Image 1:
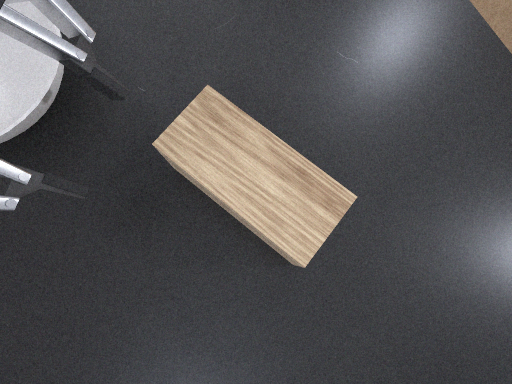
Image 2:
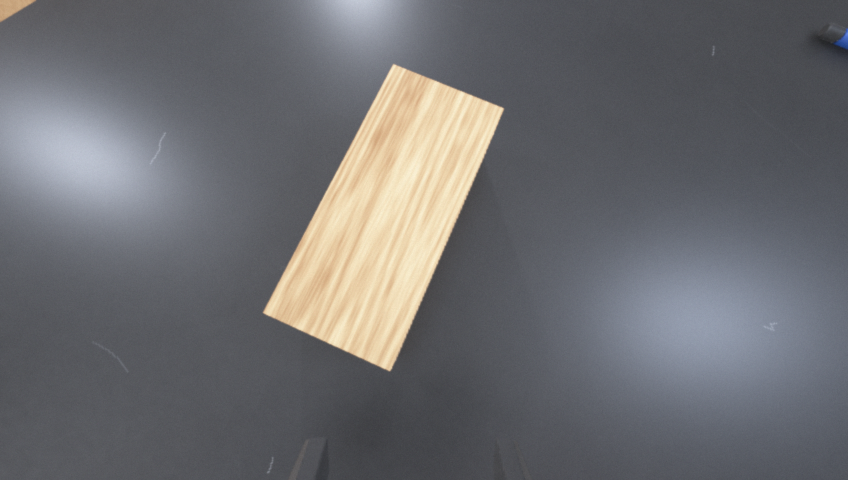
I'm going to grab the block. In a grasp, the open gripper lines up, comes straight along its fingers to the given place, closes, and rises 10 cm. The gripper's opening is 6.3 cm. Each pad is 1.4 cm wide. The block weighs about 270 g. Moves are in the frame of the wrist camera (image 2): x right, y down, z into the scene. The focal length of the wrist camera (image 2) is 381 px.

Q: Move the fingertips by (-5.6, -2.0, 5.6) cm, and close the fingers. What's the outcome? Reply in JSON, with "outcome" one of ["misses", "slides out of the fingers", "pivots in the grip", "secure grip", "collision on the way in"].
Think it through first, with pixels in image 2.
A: Open fingertips: (249, 355) and (369, 356)
Their height above the table: 1.3 cm
Way in: a finger hits the block at (378, 355).
Answer: {"outcome": "collision on the way in"}

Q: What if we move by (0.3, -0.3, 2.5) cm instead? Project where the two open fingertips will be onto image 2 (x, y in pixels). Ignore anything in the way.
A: (348, 414) and (489, 415)

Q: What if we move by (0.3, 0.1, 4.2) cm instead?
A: (356, 408) and (484, 409)
